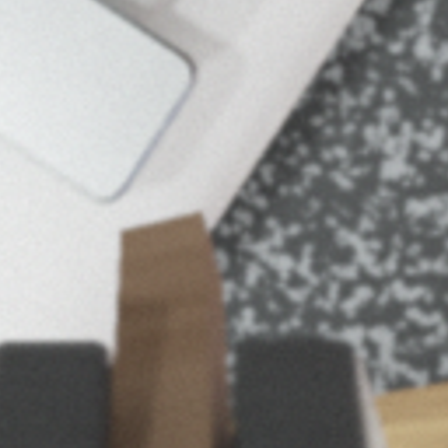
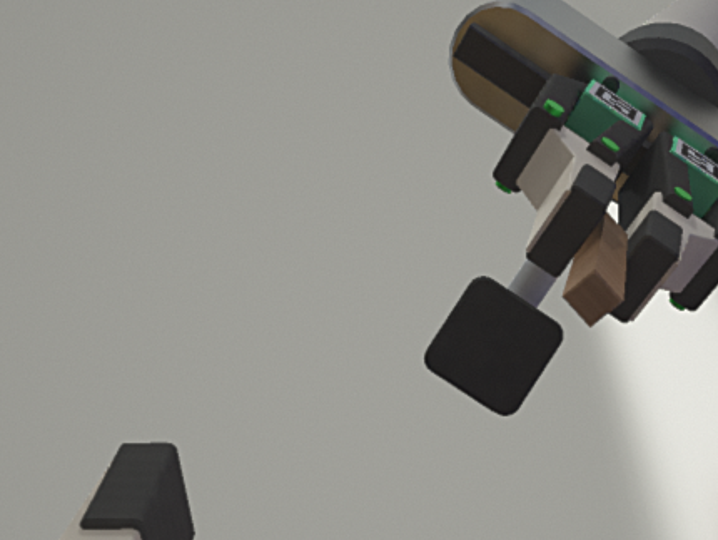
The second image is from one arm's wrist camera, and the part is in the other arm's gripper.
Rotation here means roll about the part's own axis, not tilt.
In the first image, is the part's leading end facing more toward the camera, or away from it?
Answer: Away
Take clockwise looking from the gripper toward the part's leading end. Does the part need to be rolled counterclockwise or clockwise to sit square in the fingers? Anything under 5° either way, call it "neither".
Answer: Clockwise
